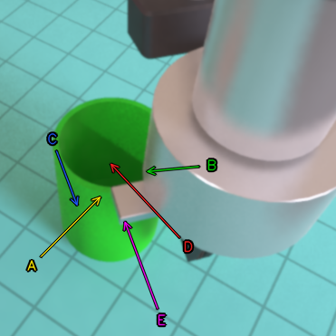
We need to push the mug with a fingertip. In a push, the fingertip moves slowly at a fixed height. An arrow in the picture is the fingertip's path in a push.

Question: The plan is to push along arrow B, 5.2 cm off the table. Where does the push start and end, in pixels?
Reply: From [198, 166] to [147, 171]

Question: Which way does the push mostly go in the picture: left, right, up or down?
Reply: left

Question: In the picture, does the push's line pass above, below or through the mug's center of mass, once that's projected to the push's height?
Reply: Through it

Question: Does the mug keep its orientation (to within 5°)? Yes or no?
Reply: Yes
